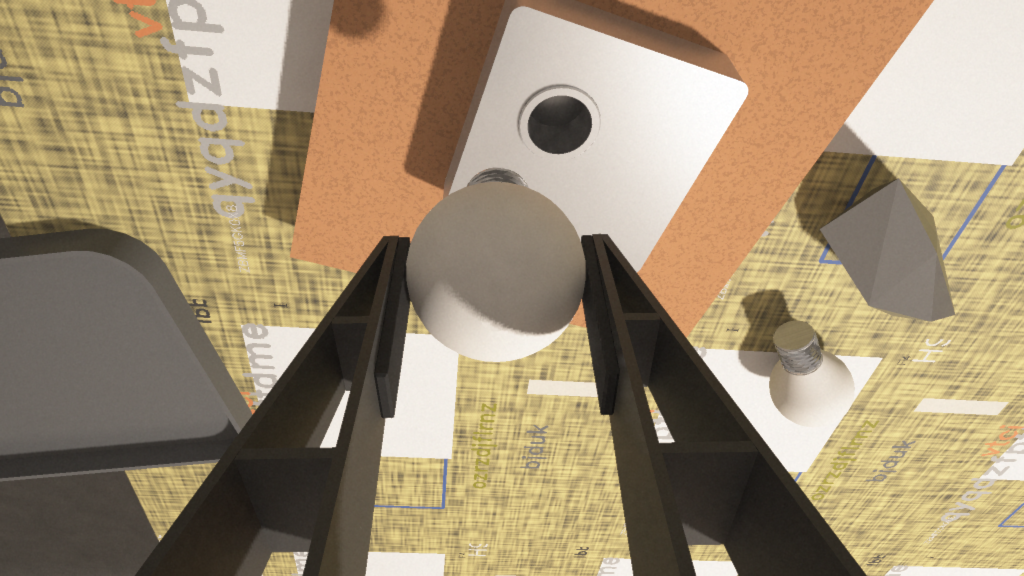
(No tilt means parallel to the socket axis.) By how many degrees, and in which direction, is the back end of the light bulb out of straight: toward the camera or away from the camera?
12°, toward the camera
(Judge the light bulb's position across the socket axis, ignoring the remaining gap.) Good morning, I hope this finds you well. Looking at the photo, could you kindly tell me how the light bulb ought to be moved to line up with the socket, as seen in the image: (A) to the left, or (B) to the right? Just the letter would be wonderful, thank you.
B
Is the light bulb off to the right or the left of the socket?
It's off to the left.
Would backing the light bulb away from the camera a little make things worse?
No
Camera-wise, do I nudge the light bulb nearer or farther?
farther
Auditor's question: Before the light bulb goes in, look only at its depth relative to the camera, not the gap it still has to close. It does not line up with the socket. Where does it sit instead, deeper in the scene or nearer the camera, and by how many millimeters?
Nearer the camera, 1.8 mm
